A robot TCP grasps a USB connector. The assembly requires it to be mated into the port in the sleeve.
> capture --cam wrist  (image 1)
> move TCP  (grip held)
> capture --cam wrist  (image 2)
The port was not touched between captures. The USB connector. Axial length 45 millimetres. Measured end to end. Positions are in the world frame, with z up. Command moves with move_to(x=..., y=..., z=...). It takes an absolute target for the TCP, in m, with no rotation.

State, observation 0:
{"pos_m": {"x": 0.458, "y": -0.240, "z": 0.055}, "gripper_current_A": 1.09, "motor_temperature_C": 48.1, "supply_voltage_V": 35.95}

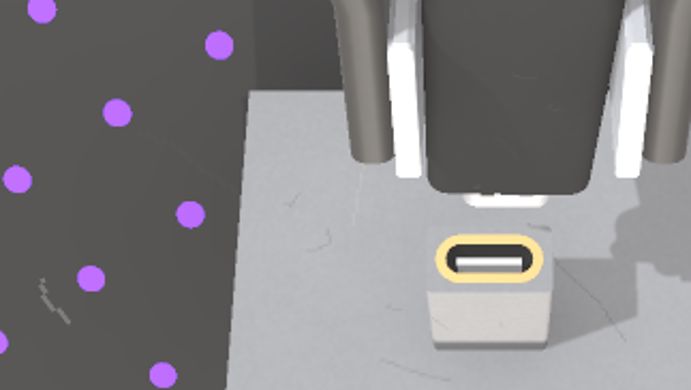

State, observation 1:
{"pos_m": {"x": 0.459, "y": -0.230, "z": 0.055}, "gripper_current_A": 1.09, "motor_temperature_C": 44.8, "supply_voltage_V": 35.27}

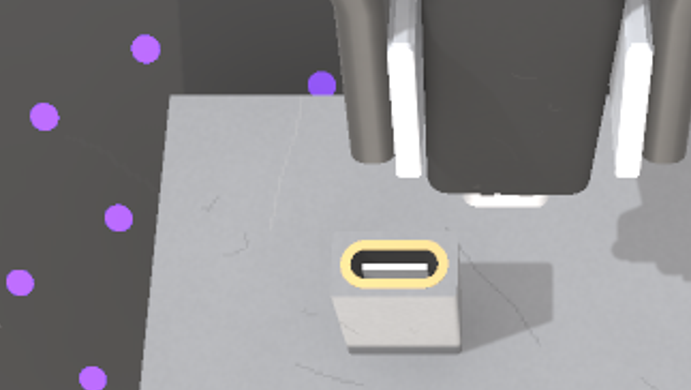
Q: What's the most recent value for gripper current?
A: 1.09 A

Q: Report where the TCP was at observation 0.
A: {"x": 0.458, "y": -0.240, "z": 0.055}

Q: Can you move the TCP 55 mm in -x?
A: move_to(x=0.404, y=-0.230, z=0.055)
